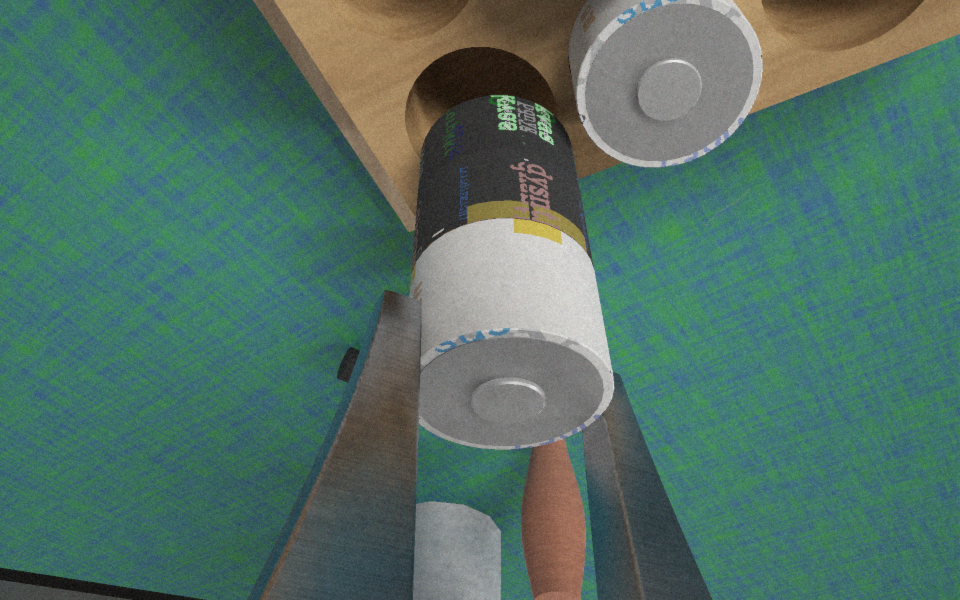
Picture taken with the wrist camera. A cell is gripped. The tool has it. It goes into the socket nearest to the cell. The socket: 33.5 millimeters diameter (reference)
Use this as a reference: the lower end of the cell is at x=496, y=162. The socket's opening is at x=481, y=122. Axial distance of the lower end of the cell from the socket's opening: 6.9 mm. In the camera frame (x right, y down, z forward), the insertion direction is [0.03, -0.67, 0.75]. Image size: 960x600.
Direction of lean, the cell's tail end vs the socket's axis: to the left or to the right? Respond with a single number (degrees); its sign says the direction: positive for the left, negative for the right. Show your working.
Tip at x=496, y=162
50 mm back along its center line: x=505, y=342
If it were straight, that would be at x=491, y=321
The difference has a component of 15.0 px to the right
At about 6.08 px/mm, that's 15.0 / 6.08 = 2.5 mm
Its tail end leans asin(2.5 / 50) = 3° that way, so its tip points to the left
Final answer: -3

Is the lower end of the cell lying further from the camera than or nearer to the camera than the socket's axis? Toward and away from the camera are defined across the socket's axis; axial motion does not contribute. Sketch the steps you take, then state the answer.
Tip at x=496, y=162, socket at x=481, y=122
Gap along the axis ≈ 6.9 mm
Pushed straight in, it lands at x=497, y=146
Its miss has a component of 23.3 px further from the camera
Scale that way ≈ 4.1 px/mm
Offset = 23.3 / 4.1 = 5.7 mm
Final answer: further

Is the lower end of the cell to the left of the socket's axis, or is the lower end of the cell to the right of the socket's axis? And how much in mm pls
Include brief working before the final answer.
Tip at x=496, y=162, socket at x=481, y=122
Gap along the axis ≈ 6.9 mm
Pushed straight in, it lands at x=497, y=146
Its miss has a component of 17.1 px to the right
Scale that way ≈ 4.51 px/mm
Offset = 17.1 / 4.51 = 3.8 mm
Final answer: 3.8 mm right

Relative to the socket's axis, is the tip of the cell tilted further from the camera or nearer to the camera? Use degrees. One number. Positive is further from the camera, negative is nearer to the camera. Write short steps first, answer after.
Tip at x=496, y=162
50 mm back along its center line: x=505, y=342
If it were straight, that would be at x=491, y=321
The difference has a component of 22.1 px further from the camera
At about 4.35 px/mm, that's 22.1 / 4.35 = 5.1 mm
Its tail end leans asin(5.1 / 50) = 6° that way, so its tip points nearer to the camera
Final answer: -6

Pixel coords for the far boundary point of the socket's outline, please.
x=478, y=187

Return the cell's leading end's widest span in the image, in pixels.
152

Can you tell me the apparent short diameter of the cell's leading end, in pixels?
125

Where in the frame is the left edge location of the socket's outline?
x=405, y=119

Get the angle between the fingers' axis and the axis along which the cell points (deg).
0

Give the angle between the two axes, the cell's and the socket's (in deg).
6
